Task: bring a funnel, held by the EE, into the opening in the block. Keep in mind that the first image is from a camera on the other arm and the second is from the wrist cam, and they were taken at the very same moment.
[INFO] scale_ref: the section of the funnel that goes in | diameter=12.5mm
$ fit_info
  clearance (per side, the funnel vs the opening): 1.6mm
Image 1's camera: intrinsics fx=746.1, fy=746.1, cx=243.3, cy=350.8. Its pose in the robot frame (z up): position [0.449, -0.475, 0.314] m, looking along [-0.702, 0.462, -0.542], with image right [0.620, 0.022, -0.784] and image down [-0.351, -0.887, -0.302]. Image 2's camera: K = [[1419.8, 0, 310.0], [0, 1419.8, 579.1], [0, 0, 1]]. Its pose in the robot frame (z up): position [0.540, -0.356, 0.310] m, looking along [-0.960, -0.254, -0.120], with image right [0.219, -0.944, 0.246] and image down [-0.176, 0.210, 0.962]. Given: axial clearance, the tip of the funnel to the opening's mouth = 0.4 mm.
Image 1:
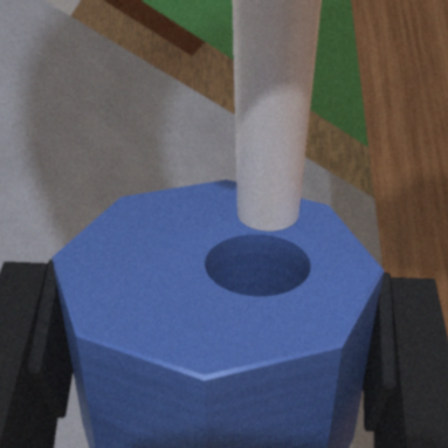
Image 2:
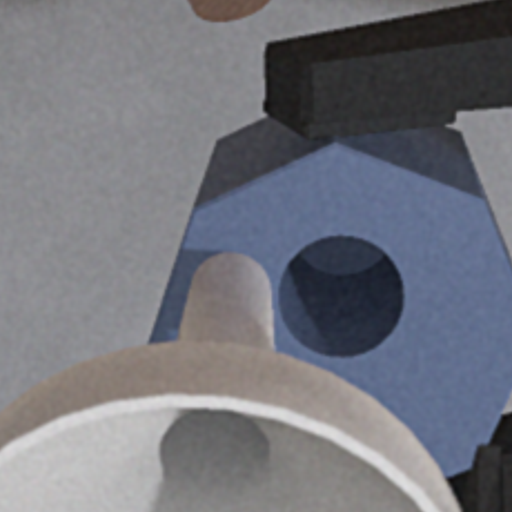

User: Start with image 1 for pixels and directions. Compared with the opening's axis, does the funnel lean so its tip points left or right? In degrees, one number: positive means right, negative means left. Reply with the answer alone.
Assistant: 0

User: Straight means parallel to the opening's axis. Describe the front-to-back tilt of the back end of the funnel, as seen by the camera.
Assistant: Leaning toward the camera

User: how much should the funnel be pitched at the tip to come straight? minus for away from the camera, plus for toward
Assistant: +2°

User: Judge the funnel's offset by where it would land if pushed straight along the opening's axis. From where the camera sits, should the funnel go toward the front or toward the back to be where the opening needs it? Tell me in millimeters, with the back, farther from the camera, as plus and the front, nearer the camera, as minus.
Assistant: -13.7 mm

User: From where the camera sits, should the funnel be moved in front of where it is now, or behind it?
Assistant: in front
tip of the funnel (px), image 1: (268, 212)
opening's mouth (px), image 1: (257, 263)
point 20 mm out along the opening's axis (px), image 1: (262, 138)
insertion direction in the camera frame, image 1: [-0.02, 0.74, 0.67]
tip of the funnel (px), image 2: (230, 291)
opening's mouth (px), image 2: (341, 297)
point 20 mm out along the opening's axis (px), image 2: (340, 354)
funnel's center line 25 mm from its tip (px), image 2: (223, 365)
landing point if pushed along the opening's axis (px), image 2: (231, 291)
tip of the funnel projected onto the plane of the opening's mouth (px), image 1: (267, 214)
